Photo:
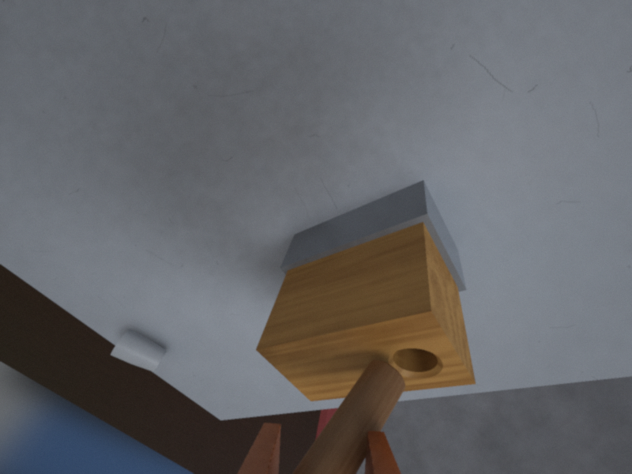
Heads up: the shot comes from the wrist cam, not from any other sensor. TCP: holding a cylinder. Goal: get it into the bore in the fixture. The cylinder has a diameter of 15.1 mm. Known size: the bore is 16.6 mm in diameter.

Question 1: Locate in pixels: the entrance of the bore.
(415, 364)
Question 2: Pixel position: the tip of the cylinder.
(387, 374)
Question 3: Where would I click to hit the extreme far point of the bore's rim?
(414, 375)
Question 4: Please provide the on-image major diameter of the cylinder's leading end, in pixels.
39 px
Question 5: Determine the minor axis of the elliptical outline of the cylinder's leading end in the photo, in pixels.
17 px
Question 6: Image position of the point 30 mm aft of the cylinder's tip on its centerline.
(342, 445)
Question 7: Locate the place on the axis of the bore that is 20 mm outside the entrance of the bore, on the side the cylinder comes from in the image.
(416, 418)
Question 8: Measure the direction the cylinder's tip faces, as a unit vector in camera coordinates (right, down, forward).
[0.62, -0.50, 0.61]
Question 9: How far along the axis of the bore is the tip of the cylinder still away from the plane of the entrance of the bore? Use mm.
6 mm
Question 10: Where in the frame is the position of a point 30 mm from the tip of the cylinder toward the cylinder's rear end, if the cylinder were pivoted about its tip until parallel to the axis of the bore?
(384, 465)
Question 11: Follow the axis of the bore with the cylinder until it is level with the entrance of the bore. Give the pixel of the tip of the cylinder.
(388, 360)
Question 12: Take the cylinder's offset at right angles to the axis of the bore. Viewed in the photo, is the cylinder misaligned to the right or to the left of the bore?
Left
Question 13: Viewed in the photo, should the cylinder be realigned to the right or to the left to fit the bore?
Right
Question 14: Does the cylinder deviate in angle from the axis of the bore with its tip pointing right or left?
Right
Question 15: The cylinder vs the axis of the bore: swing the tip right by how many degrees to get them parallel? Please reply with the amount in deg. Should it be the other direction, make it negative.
-26
